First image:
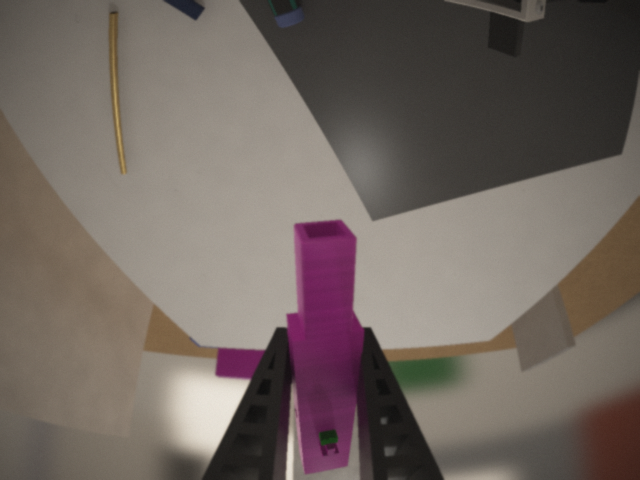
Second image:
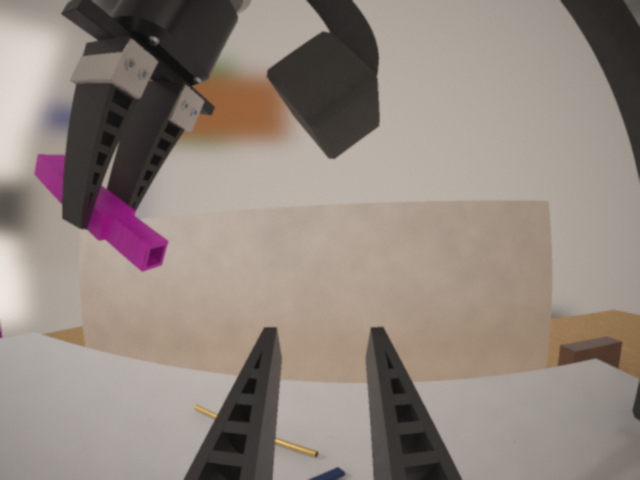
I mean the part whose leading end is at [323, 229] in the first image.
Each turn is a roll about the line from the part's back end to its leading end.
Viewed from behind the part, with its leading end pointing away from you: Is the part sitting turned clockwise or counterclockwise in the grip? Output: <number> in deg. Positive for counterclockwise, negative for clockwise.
-13.1
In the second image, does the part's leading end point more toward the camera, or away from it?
toward
